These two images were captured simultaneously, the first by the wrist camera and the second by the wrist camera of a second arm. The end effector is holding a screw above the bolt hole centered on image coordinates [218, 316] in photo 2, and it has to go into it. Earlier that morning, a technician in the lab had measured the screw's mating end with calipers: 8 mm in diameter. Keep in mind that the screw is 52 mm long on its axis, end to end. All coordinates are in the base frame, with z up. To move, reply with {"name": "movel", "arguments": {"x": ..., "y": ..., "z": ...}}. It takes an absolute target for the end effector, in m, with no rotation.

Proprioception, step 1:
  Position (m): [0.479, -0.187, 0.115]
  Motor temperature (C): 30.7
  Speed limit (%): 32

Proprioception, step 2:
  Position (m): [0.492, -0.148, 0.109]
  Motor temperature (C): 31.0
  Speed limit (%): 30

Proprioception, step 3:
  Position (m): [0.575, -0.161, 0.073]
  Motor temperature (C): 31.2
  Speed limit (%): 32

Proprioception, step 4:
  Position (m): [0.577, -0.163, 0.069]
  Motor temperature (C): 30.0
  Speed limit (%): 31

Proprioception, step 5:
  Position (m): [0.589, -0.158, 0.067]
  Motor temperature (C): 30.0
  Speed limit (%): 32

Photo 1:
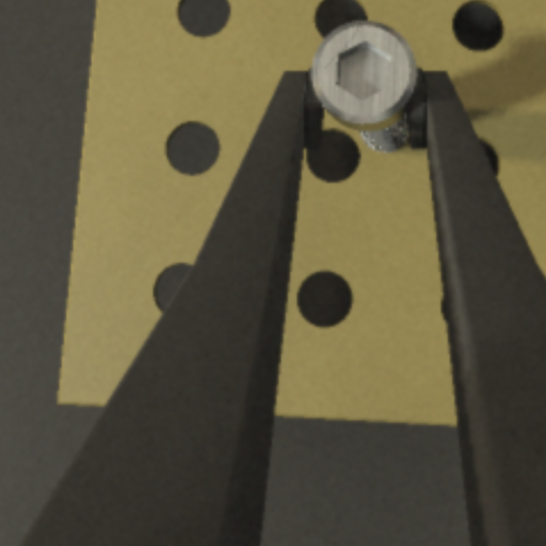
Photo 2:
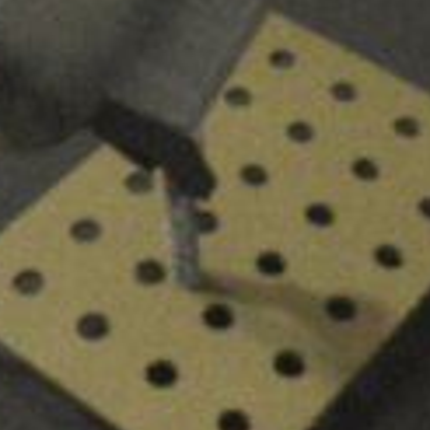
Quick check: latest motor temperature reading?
30.0 C
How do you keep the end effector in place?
{"name": "movel", "arguments": {"x": 0.589, "y": -0.158, "z": 0.067}}
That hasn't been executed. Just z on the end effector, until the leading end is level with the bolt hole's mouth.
{"name": "movel", "arguments": {"x": 0.589, "y": -0.158, "z": 0.067}}
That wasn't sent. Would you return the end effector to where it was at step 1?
{"name": "movel", "arguments": {"x": 0.479, "y": -0.187, "z": 0.115}}
